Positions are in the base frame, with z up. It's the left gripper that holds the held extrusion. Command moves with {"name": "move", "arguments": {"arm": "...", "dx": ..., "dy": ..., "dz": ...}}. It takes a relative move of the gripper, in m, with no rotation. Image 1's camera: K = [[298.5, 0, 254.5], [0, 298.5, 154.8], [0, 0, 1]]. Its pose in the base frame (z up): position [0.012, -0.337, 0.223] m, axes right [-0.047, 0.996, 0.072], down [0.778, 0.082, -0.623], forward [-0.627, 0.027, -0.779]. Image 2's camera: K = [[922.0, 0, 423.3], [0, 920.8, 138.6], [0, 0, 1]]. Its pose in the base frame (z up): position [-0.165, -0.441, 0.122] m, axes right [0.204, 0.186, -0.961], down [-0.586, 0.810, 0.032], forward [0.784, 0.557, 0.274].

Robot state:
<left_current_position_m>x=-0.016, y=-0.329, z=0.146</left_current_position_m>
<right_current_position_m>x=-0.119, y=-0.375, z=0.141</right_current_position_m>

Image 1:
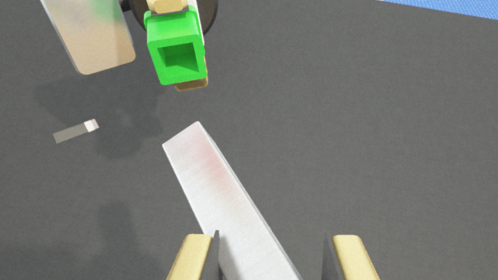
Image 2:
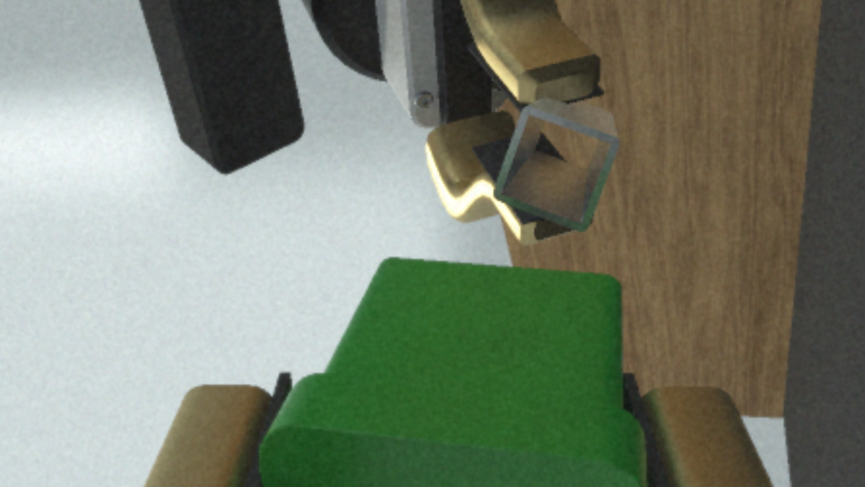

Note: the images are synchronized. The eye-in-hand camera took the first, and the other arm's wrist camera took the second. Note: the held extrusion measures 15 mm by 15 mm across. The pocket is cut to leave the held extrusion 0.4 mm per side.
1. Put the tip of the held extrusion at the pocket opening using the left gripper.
{"name": "move", "arguments": {"arm": "left", "dx": -0.050, "dy": -0.014, "dz": 0.000}}
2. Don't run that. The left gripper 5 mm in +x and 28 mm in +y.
{"name": "move", "arguments": {"arm": "left", "dx": 0.005, "dy": 0.028, "dz": 0.000}}
